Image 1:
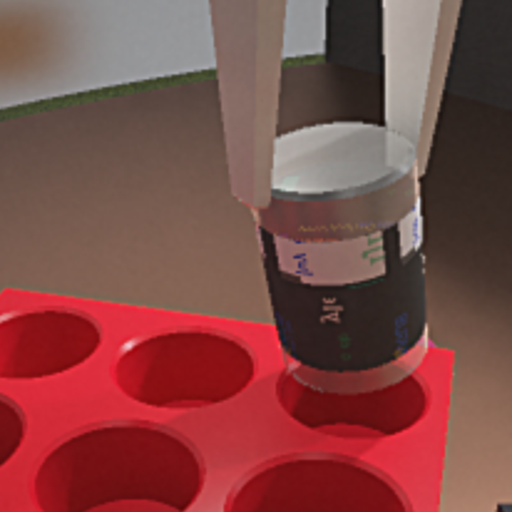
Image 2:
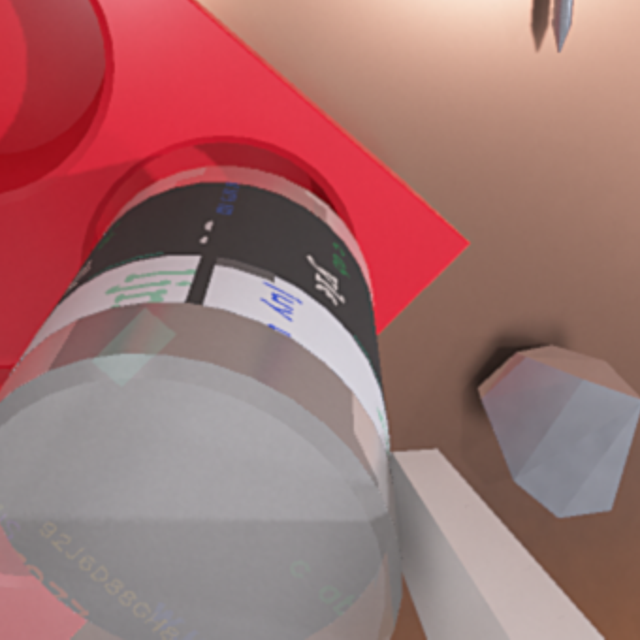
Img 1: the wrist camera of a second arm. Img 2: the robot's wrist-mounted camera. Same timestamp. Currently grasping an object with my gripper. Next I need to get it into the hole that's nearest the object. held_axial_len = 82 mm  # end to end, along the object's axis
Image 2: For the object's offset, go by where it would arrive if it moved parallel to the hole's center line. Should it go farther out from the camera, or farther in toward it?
Farther out from the camera, 1.8 mm.
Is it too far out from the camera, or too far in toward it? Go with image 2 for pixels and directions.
Too far in toward the camera, 1.8 mm.
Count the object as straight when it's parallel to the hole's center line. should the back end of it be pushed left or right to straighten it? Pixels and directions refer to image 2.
right
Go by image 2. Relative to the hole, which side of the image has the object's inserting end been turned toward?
Right
